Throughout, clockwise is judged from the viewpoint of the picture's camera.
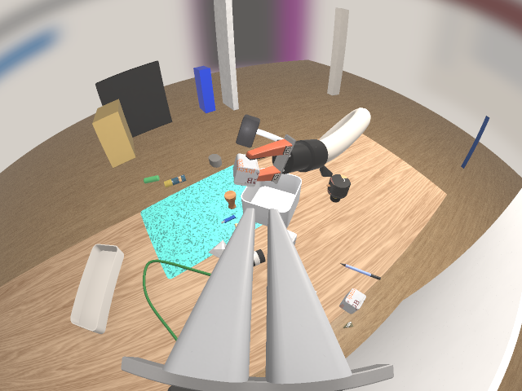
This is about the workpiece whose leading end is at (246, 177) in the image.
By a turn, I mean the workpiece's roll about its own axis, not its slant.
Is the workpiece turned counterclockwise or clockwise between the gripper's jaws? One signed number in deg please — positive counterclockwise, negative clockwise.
1.0
